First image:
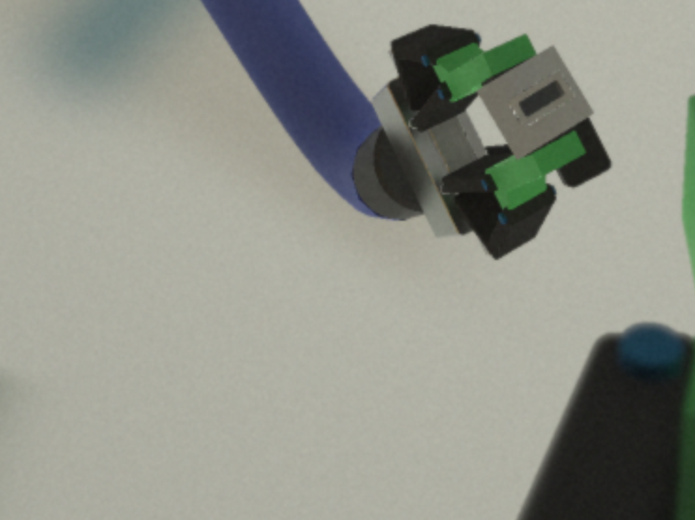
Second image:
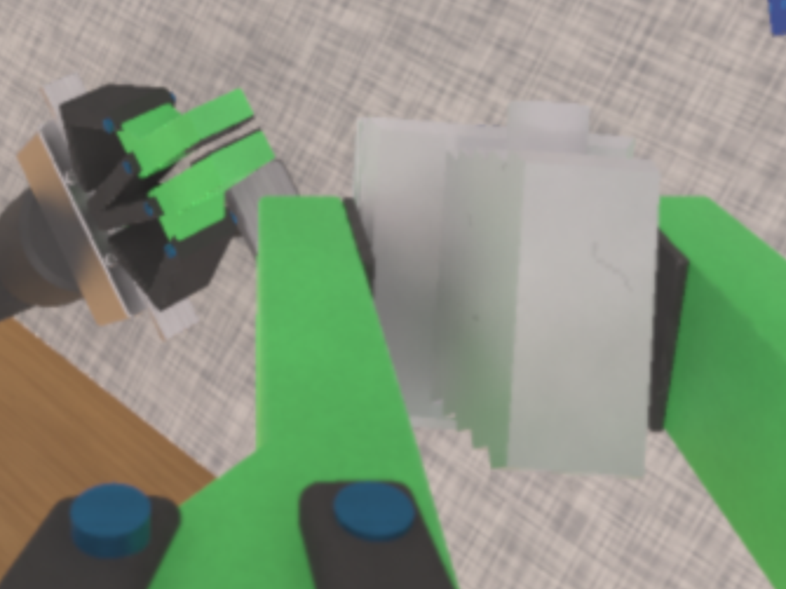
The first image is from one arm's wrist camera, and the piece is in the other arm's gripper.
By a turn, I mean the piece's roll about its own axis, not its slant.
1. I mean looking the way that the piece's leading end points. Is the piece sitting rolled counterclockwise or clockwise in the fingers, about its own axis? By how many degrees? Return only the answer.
4 degrees clockwise

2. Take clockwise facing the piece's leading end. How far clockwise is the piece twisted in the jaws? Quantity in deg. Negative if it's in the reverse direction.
-4
